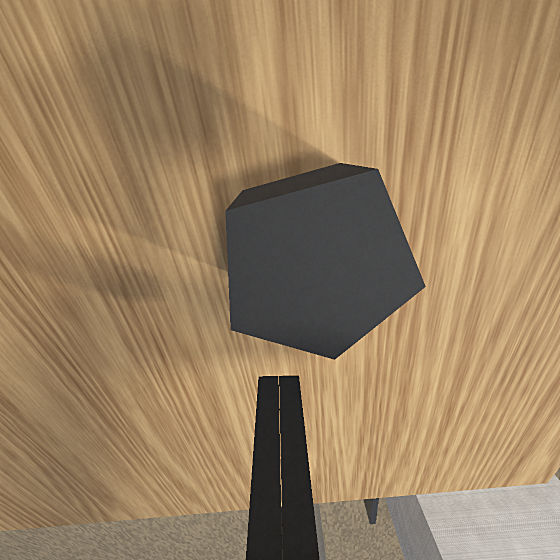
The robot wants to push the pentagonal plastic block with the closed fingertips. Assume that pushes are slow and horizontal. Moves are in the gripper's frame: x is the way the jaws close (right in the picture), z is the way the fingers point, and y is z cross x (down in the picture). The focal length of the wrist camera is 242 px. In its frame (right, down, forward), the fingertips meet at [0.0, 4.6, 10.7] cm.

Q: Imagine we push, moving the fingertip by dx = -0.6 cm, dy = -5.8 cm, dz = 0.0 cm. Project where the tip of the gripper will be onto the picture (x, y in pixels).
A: [258, 264]

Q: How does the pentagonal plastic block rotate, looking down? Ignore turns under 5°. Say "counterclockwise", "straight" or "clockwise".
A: clockwise
